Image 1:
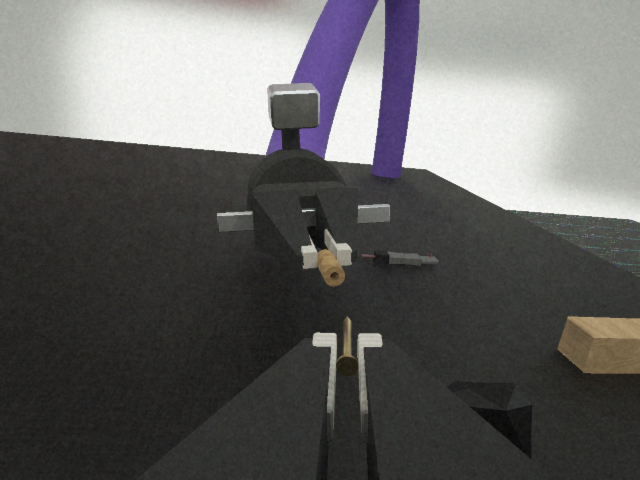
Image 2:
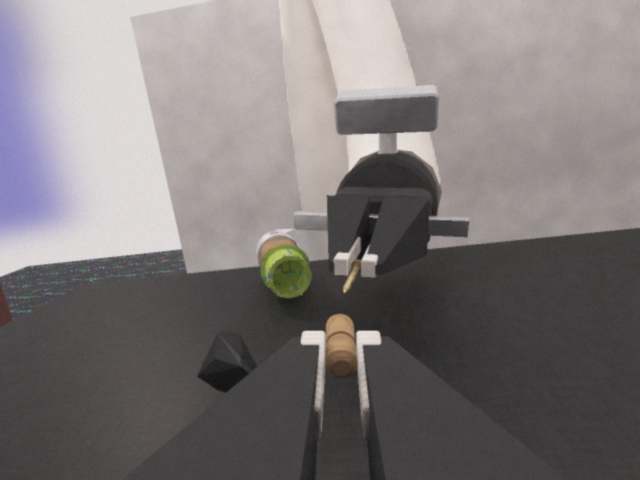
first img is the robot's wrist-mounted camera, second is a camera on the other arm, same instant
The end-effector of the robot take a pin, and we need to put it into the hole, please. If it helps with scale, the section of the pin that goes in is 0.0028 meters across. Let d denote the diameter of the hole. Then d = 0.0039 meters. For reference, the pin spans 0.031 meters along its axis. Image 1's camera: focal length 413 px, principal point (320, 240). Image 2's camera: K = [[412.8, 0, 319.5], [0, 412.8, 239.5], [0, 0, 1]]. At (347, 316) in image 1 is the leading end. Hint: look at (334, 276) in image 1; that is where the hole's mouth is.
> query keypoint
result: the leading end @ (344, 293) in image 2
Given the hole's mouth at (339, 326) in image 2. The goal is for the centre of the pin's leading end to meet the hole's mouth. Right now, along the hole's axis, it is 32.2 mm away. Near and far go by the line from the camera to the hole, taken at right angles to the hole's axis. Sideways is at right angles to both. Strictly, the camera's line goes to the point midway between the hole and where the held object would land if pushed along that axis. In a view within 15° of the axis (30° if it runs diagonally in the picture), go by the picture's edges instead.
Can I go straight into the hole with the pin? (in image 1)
Not yet. Swing the pin's rear end 11.6° to the right and 7.9° away from the viewer, pivoting on its leading end. Shift the pin 0.0030 m to the right and 0.0006 m toward the viewer. Then slide it straight in.
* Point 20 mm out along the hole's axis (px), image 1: (345, 296)
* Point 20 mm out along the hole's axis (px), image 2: (338, 301)
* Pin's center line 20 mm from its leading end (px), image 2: (353, 274)
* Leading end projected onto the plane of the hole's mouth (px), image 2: (347, 331)
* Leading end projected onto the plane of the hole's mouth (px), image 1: (328, 280)
